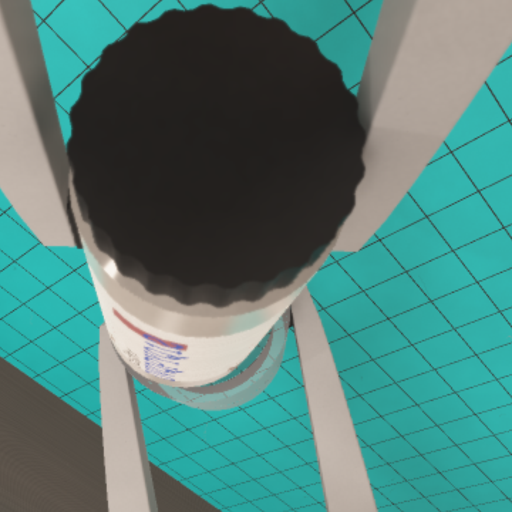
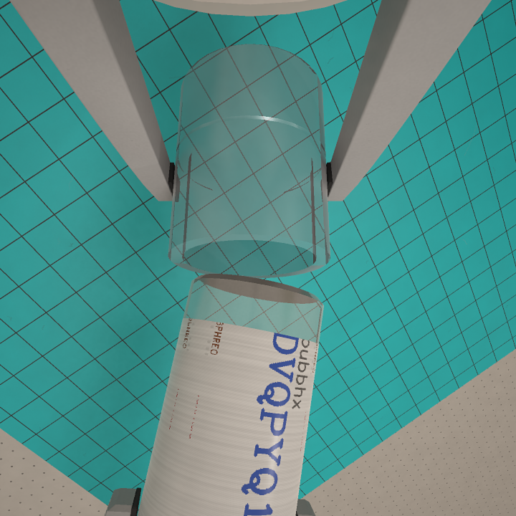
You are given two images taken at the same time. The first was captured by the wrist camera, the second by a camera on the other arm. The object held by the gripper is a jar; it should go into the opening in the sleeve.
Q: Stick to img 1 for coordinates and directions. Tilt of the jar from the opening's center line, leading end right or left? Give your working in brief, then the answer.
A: Leading end at (183, 310)
50 mm back along its center line: (193, 262)
If it were straight, that would be at (158, 273)
The difference has a component of 34.2 px right
At about 4.19 px/mm, that's 34.2 / 4.19 = 8.2 mm
Its rear end leans asin(8.2 / 50) = 9° that way, so its leading end points left
Answer: Left

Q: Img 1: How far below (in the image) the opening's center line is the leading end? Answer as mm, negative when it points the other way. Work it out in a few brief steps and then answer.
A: Leading end at (183, 310), opening at (197, 310)
Gap along the axis ≈ 11.3 mm
Pushed straight in, it lands at (187, 316)
Its miss has a component of 6.3 px toward the bottom of the picture
Scale that way ≈ 3.08 px/mm
Offset = 6.3 / 3.08 = 2.0 mm
Answer: 2.0

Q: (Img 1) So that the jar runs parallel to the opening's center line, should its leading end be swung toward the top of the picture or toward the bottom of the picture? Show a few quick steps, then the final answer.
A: Leading end at (183, 310)
50 mm back along its center line: (193, 262)
If it were straight, that would be at (158, 273)
The difference has a component of 10.6 px toward the top of the picture
At about 4.16 px/mm, that's 10.6 / 4.16 = 2.5 mm
Its rear end leans asin(2.5 / 50) = 3° that way, so its leading end points toward the bottom of the picture
Answer: Up

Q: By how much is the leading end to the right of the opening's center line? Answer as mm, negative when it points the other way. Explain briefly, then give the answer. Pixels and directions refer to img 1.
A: Leading end at (183, 310), opening at (197, 310)
Gap along the axis ≈ 11.3 mm
Pushed straight in, it lands at (187, 316)
Its miss has a component of 9.3 px left
Scale that way ≈ 3.1 px/mm
Offset = 9.3 / 3.1 = 3.0 mm
Answer: -3.0

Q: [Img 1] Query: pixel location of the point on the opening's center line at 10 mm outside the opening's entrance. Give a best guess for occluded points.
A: (193, 304)

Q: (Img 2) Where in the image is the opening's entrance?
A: (249, 261)

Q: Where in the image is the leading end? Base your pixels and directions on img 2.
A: (257, 290)

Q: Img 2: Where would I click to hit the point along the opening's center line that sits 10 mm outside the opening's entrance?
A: (248, 287)

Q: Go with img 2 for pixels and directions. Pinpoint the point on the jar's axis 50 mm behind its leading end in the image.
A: (230, 438)

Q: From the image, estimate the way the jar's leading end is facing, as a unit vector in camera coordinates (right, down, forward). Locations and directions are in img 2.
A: [0.18, -0.95, 0.24]

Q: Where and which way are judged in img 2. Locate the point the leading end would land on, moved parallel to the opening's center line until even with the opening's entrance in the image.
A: (258, 260)
